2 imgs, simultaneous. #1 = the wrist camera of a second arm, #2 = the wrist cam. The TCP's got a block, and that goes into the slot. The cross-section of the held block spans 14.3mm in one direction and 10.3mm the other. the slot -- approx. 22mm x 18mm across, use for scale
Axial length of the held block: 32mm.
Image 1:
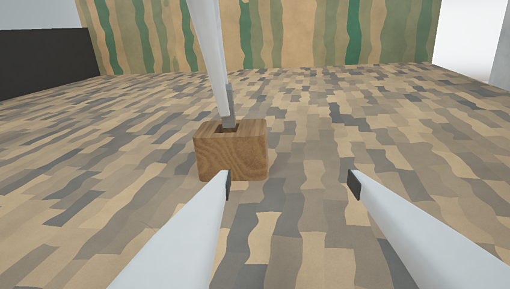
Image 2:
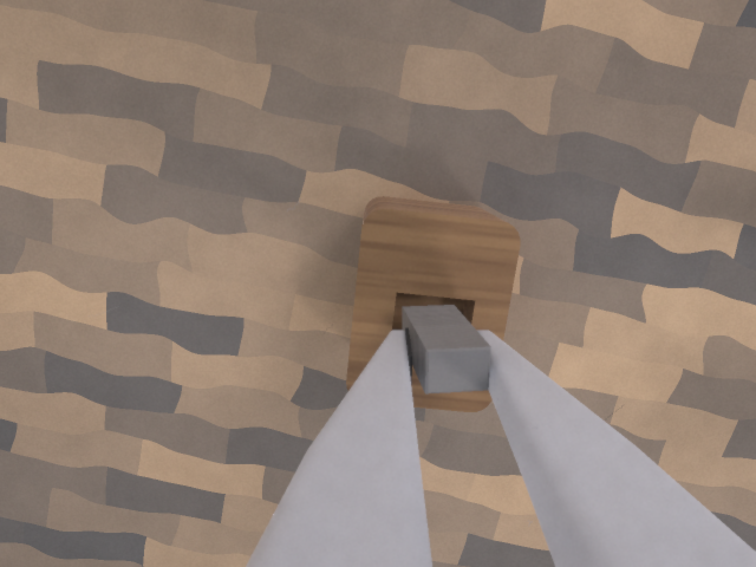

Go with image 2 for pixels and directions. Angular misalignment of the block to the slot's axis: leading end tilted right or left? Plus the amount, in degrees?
left, 6°
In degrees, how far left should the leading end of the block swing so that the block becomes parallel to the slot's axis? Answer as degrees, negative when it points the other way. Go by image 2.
-6
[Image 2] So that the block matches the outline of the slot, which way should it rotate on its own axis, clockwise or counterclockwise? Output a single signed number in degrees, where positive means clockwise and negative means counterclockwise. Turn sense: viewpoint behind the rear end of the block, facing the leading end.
6
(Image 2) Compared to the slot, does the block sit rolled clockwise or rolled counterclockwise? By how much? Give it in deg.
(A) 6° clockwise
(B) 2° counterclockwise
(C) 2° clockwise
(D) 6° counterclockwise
D
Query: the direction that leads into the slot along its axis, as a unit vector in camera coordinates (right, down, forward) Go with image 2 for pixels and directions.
[-0.01, -0.25, 0.97]
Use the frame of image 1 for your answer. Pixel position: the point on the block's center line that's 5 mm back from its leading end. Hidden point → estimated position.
(228, 119)
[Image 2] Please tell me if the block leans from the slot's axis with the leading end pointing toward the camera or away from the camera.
toward
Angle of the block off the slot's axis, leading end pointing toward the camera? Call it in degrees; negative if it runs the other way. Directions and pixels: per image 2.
2
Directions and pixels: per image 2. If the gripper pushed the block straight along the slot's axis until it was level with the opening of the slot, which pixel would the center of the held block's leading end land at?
(426, 320)
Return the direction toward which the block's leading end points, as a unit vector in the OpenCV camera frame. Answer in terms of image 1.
[0.07, 0.88, 0.48]
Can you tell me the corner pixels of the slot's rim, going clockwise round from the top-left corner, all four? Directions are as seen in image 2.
(396, 292), (475, 300), (465, 360), (389, 353)
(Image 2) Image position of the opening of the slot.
(431, 327)
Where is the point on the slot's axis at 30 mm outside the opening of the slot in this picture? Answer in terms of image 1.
(223, 91)
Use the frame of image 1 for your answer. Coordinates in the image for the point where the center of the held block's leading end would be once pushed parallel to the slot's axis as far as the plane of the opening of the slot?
(229, 127)
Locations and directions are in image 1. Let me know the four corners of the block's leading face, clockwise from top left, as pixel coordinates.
(224, 121), (235, 121), (234, 127), (223, 128)
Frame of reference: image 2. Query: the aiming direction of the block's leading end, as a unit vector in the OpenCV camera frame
[-0.12, -0.25, 0.96]
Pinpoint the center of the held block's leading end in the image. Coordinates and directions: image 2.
(427, 322)
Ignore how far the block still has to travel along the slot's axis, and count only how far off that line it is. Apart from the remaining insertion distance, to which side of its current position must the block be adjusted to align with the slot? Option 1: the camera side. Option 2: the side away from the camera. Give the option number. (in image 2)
2
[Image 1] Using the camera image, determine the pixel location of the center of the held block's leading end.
(229, 124)
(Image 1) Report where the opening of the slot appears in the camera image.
(227, 128)
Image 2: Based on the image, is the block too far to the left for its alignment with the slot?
Yes
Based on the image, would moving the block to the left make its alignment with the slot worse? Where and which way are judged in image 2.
Yes
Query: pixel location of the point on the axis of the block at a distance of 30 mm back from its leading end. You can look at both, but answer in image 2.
(455, 367)
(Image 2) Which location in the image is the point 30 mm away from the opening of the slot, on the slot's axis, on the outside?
(446, 371)
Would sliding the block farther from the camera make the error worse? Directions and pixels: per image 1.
Yes
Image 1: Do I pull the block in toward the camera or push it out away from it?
Pull it in toward the camera, 1.3 mm.
